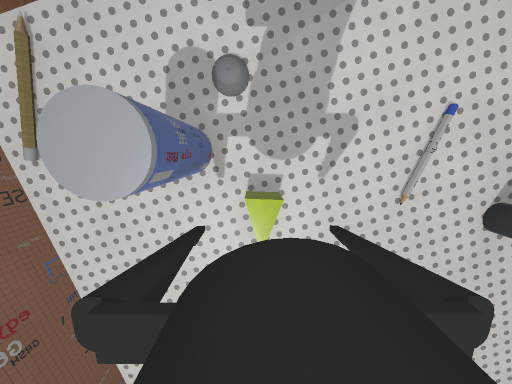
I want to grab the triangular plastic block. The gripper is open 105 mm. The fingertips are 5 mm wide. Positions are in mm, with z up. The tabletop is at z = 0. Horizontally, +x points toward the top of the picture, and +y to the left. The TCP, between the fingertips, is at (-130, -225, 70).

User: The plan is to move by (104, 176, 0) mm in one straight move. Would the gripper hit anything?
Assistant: Yes
